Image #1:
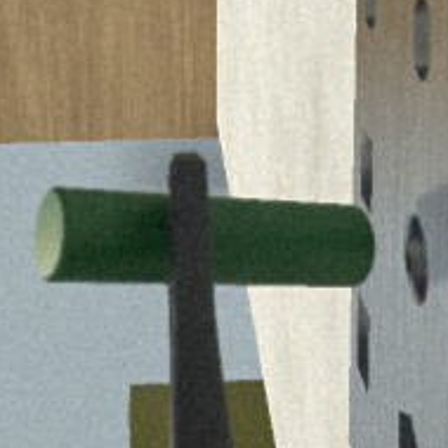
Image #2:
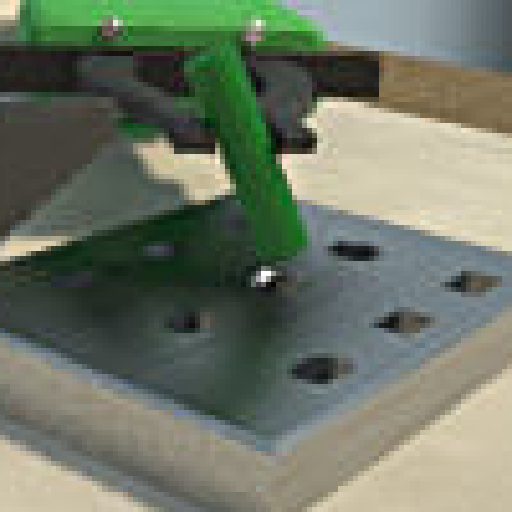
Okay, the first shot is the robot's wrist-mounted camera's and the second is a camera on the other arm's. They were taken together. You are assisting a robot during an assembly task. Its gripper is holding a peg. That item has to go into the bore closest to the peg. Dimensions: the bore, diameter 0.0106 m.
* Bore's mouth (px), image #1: (415, 257)
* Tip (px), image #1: (354, 245)
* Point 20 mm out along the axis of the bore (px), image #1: (257, 263)
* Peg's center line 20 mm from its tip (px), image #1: (215, 240)
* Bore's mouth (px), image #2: (279, 284)
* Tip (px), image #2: (286, 251)
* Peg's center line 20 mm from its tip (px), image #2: (249, 157)
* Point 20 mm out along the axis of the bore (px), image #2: (288, 185)
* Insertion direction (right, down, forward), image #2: [-0.04, 0.99, 0.14]
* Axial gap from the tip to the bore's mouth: 7 mm
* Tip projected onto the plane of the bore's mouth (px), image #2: (283, 287)
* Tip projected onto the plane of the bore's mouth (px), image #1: (412, 243)
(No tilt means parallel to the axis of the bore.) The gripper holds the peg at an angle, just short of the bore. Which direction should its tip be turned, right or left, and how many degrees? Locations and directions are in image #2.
Left, 25 degrees
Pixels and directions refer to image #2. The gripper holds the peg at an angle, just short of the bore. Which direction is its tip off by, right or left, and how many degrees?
Right, 25 degrees
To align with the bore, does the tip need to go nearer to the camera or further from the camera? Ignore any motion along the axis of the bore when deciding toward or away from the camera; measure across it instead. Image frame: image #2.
Further
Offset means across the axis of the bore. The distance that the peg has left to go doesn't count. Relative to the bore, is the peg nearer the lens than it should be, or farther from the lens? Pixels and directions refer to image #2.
Nearer
